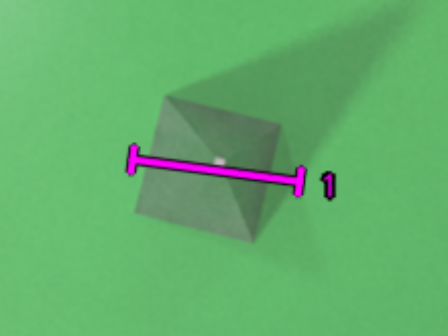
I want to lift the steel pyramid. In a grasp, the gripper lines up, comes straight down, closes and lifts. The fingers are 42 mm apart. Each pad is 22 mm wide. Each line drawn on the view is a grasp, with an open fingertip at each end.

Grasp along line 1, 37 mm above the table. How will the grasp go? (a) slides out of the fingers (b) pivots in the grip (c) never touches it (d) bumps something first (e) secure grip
e
